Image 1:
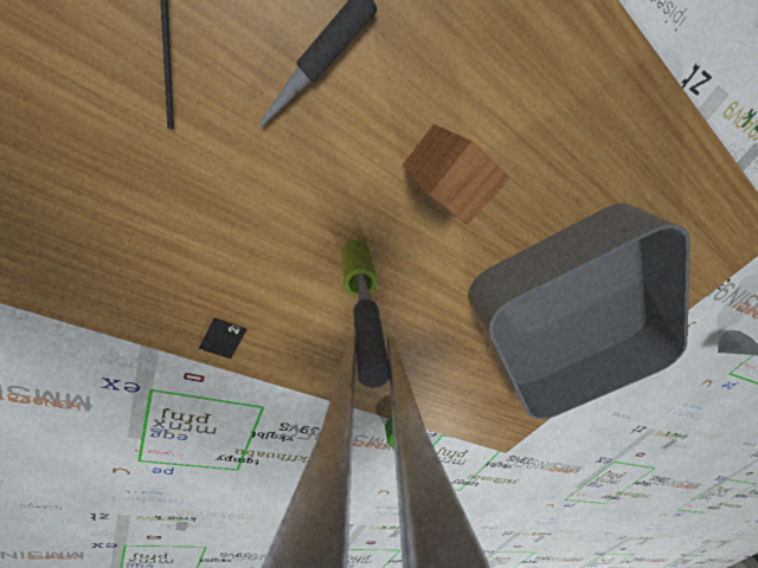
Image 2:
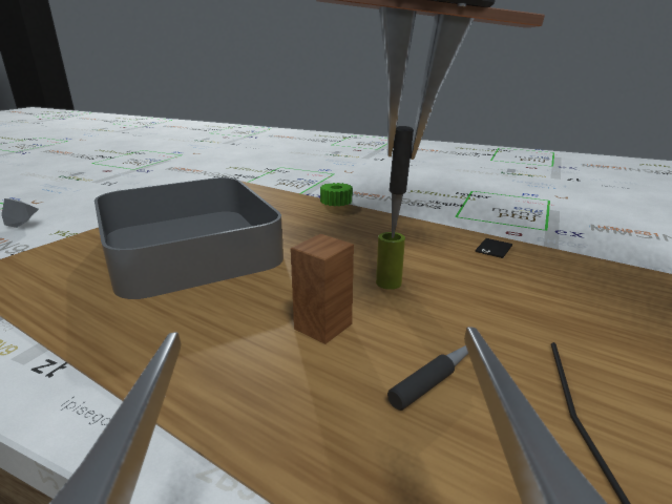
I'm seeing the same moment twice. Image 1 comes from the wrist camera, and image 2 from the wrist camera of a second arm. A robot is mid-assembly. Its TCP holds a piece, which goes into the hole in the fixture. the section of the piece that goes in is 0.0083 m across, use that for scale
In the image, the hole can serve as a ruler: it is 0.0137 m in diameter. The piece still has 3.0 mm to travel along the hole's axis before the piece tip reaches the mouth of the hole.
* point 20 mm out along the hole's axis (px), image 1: (364, 304)
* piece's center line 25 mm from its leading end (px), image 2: (396, 204)
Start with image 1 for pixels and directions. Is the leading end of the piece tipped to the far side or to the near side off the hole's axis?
far side
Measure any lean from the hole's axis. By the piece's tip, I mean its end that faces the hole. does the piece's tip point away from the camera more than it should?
yes
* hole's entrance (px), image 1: (360, 283)
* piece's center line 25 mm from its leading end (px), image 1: (364, 298)
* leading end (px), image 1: (361, 274)
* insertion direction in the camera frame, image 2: [0.00, 0.90, 0.43]
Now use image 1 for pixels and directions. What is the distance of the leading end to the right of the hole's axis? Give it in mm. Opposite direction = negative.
+1
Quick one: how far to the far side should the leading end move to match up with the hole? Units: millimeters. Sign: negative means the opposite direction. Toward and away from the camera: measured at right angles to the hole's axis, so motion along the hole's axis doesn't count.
+8
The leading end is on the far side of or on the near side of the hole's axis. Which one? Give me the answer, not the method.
near side
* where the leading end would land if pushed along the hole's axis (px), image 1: (360, 271)
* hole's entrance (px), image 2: (391, 236)
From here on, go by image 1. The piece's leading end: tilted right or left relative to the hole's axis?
right
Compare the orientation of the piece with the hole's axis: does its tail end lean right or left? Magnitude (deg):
2° left
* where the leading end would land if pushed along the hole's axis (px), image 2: (392, 241)
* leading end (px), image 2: (392, 237)
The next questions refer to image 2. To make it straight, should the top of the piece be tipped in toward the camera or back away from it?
It should be tipped 3 degrees back away from the camera.
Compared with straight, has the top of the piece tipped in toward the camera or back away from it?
It has tipped 3 degrees in toward the camera.
